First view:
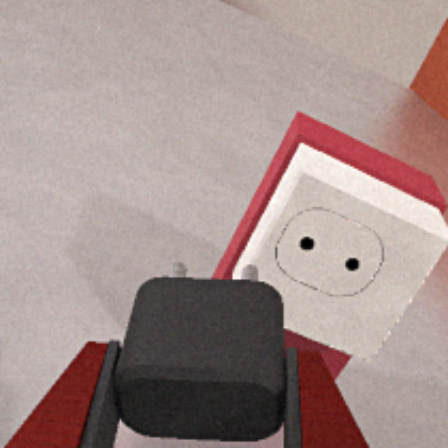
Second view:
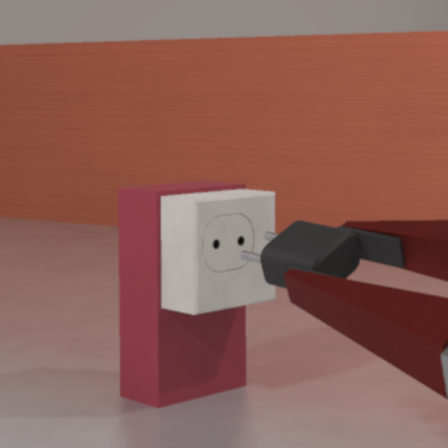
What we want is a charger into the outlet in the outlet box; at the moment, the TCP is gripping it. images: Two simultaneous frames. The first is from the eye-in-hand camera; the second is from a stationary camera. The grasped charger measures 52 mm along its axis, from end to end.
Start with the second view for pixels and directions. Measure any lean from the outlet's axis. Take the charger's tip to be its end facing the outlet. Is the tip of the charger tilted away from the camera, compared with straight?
No
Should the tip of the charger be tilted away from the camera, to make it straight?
Yes
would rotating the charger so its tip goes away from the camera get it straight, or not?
yes
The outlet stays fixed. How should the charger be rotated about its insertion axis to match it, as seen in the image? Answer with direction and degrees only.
clockwise 24 degrees
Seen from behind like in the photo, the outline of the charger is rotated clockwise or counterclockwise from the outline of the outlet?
counterclockwise
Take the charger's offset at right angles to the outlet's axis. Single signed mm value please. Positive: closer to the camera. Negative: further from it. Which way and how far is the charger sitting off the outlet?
43.7
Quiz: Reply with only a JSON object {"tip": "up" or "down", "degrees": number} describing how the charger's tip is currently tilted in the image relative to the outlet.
{"tip": "up", "degrees": 4}
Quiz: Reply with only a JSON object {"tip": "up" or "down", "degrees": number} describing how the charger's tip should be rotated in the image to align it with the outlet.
{"tip": "down", "degrees": 4}
